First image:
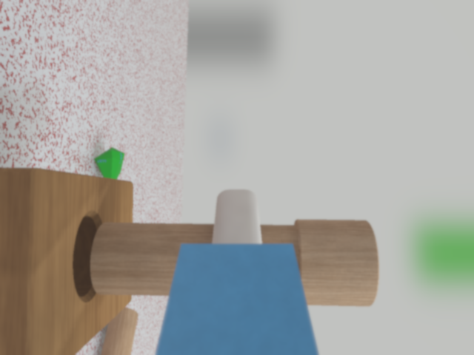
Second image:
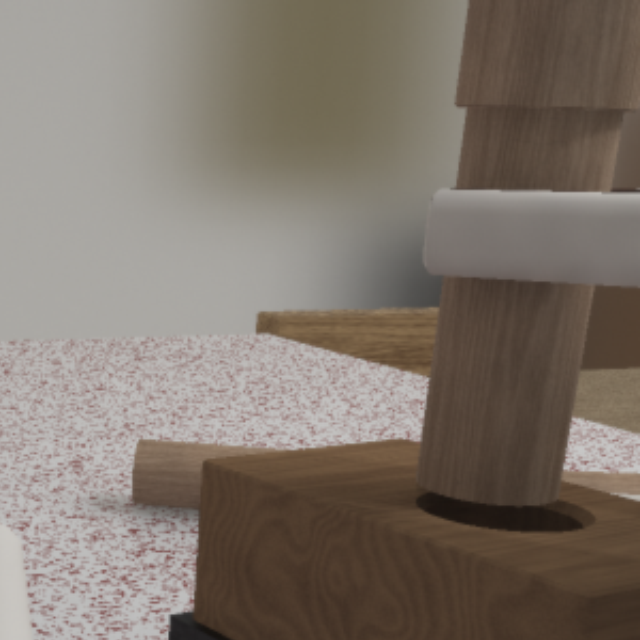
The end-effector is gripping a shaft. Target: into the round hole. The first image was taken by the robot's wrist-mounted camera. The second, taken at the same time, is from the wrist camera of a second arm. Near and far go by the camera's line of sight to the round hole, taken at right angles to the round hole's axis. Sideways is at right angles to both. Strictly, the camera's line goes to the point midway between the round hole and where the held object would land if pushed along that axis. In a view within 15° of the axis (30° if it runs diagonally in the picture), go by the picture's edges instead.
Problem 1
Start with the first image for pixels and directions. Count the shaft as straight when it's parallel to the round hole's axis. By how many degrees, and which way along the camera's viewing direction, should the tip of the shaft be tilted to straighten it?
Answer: 2° toward the camera
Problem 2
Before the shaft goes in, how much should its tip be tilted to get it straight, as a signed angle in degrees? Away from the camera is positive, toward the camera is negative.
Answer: -2°
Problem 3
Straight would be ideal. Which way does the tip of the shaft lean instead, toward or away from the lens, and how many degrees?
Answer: Away from the lens, 2°
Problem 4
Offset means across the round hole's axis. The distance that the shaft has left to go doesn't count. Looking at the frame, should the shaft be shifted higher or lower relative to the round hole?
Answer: Higher
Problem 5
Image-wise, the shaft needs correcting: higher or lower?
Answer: Higher
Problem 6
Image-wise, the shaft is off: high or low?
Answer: Low
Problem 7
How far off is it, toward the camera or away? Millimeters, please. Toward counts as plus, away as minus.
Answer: -7 mm
